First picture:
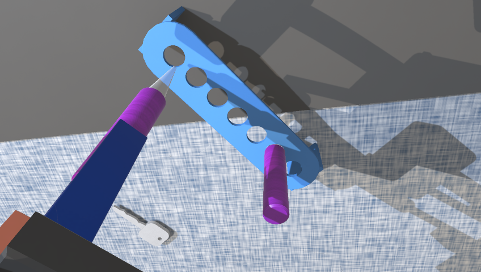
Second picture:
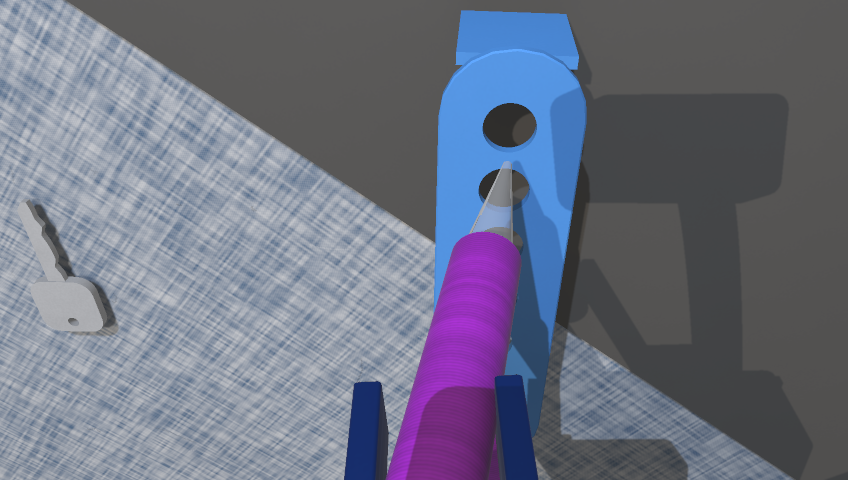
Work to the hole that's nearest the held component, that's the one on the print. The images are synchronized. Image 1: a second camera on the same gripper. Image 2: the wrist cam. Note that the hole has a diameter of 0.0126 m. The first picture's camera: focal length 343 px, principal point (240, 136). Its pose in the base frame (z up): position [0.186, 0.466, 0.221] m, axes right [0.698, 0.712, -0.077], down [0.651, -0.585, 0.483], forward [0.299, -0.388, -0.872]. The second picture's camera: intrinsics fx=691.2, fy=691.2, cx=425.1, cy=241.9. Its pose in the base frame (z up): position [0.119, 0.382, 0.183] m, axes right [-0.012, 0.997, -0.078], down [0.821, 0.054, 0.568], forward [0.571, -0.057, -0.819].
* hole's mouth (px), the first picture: (174, 56)
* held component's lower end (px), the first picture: (174, 67)
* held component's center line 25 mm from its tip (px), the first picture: (159, 89)
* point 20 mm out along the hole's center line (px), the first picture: (164, 67)
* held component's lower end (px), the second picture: (507, 164)
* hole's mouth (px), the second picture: (509, 128)
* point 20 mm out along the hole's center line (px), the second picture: (511, 169)
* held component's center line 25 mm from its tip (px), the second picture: (493, 228)
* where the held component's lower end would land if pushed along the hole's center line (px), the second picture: (506, 144)
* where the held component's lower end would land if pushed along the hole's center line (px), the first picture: (179, 62)
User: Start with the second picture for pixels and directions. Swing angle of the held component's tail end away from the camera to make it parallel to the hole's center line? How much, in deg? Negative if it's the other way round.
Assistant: -1
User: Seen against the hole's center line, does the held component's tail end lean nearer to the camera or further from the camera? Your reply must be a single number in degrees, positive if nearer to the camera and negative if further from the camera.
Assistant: -1
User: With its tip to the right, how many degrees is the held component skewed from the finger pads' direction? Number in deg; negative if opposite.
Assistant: 12
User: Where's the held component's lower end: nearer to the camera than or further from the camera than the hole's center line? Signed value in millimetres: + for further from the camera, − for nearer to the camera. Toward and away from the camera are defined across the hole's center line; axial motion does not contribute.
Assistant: 4.0
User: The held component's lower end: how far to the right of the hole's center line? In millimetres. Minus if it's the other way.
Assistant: -0.9
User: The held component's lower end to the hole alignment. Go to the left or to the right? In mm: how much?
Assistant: right, 0.9 mm
